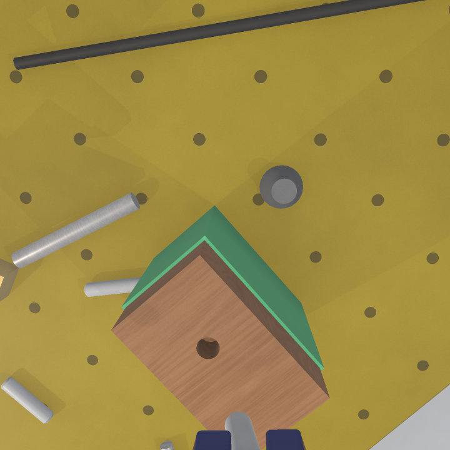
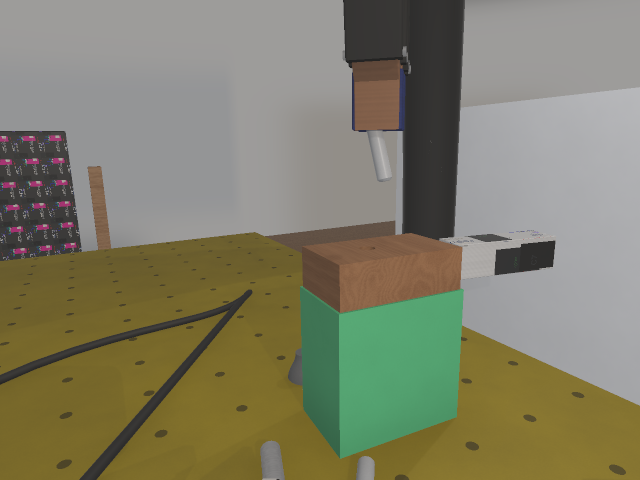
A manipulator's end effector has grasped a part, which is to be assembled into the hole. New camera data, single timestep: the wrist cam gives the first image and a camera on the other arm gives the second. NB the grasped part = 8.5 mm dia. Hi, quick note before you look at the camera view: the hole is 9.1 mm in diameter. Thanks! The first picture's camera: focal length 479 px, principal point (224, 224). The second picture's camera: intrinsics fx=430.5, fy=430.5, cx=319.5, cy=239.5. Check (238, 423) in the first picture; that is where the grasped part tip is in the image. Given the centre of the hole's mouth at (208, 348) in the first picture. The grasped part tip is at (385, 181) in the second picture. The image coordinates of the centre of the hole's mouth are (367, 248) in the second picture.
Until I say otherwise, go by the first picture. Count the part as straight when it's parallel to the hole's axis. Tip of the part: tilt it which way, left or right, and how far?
4° to the right
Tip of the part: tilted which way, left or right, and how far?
4° to the left
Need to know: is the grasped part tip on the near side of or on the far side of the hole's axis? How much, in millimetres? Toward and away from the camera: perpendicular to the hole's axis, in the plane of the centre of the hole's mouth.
far side, 7.1 mm
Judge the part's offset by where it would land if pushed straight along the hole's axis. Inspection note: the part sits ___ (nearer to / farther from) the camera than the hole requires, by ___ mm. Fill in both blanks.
Farther from, 7.1 mm
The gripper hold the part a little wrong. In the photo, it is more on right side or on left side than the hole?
Right side
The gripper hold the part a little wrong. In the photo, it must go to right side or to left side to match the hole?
Left side
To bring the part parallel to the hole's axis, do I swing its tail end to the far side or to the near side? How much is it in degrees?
far side, 14 degrees
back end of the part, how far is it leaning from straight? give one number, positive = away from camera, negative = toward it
-14°
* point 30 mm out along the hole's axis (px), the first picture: (202, 389)
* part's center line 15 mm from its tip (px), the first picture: (242, 443)
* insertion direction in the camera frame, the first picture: [0.03, -0.20, 0.98]
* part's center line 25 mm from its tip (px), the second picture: (375, 136)
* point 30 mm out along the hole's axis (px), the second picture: (367, 194)
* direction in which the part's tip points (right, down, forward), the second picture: [0.21, 0.98, 0.05]
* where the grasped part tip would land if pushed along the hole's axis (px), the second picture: (384, 244)
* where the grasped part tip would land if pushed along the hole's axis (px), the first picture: (238, 367)
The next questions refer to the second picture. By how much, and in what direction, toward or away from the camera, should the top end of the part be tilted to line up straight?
7° toward the camera
